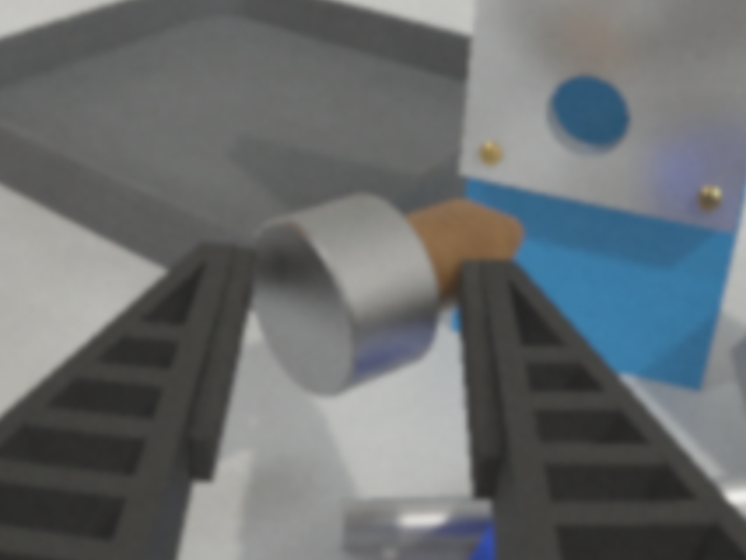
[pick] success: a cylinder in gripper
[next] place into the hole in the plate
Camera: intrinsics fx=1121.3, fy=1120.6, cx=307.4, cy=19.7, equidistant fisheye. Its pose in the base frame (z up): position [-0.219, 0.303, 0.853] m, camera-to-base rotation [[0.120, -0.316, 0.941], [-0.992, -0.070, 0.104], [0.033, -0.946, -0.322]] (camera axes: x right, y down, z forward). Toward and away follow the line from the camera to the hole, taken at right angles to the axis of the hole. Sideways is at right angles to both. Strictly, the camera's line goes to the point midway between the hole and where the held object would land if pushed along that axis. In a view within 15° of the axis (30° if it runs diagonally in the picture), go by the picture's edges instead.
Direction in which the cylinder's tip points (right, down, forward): [0.82, -0.16, 0.55]
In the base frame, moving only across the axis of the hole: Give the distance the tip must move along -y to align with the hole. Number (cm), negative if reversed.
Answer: 0.23
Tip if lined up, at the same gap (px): (533, 203)
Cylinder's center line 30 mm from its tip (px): (345, 293)
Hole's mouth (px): (587, 116)
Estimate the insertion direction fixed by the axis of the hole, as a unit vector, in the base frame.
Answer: [0.95, -0.32, 0.00]
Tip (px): (513, 231)
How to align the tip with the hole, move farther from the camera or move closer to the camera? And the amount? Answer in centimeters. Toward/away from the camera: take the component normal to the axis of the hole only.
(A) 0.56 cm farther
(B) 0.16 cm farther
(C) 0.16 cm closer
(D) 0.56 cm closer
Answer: D
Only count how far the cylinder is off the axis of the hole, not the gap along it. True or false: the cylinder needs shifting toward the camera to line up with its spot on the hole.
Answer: True
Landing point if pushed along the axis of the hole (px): (570, 140)
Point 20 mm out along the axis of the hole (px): (559, 162)
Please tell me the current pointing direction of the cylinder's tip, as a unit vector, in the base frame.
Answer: [0.66, -0.75, 0.00]
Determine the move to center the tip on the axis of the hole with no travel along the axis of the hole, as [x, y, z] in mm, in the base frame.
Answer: [-0.8, -2.3, 5.0]
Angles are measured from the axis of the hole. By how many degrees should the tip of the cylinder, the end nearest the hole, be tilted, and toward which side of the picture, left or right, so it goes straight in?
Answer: 27° to the left
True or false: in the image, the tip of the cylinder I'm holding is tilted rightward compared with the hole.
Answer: True
